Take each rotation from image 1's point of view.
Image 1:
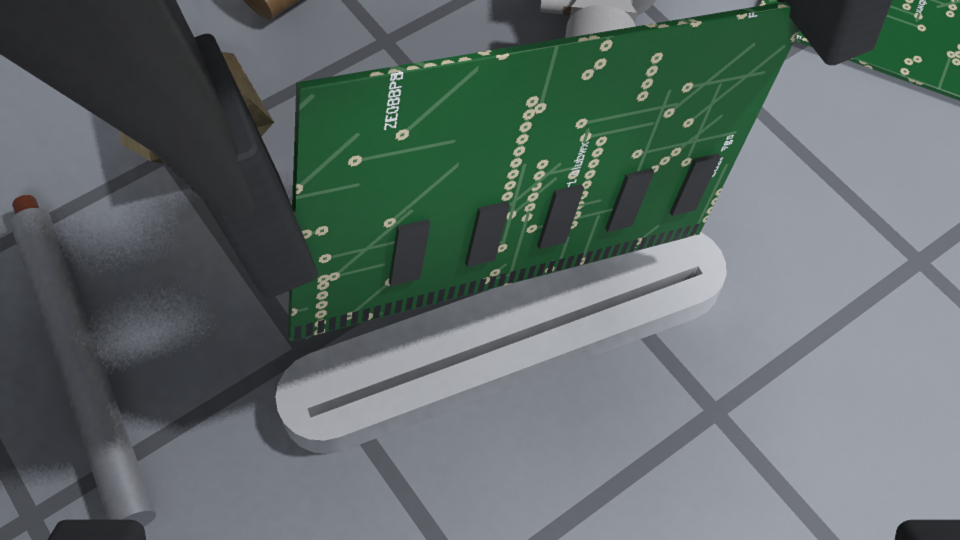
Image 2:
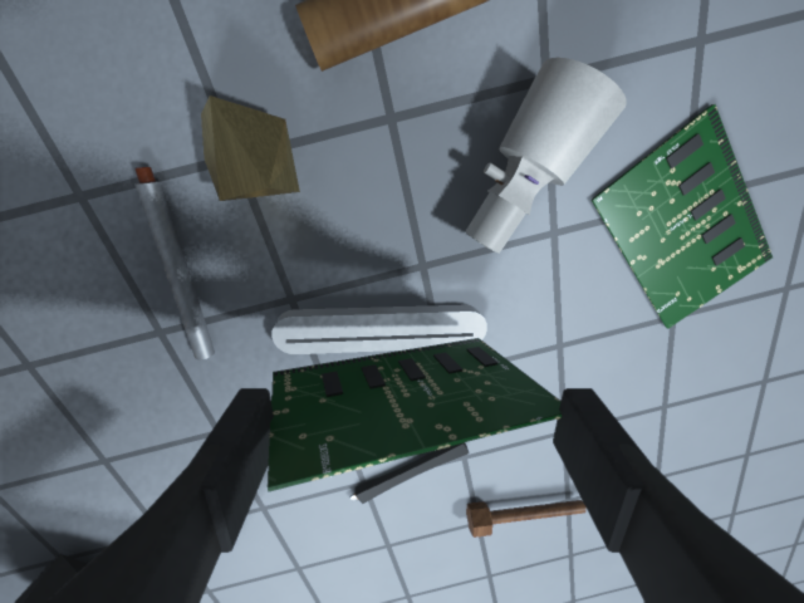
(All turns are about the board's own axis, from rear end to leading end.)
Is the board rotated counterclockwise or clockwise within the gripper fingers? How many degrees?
2° counterclockwise
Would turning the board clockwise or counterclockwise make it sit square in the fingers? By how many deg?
2° clockwise
